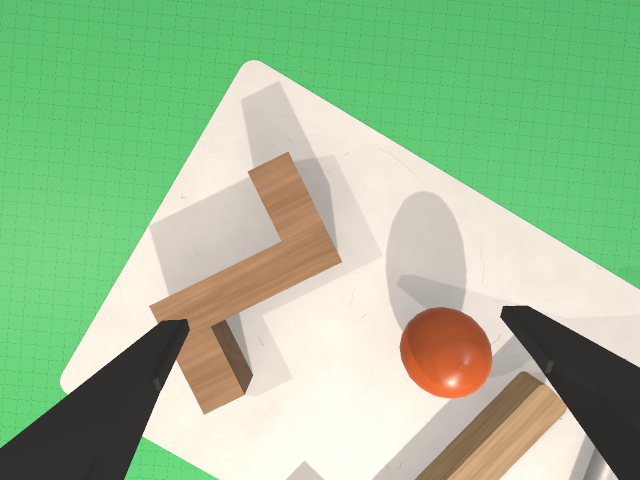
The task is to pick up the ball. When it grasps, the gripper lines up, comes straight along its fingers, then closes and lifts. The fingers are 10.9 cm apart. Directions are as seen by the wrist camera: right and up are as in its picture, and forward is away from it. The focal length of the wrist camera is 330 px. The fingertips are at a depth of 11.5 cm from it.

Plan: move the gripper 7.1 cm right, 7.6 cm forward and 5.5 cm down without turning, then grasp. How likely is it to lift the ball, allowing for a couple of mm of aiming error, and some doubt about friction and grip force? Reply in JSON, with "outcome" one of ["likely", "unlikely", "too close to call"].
{"outcome": "unlikely"}

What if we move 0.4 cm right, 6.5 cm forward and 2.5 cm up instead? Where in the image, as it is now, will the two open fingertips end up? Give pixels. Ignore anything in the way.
[243, 247] and [442, 240]

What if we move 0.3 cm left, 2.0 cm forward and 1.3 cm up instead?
[201, 280] and [466, 269]

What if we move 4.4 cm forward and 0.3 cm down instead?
[225, 306] and [451, 297]

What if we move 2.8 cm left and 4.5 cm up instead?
[106, 193] and [419, 182]

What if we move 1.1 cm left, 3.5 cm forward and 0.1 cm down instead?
[196, 306] and [436, 296]
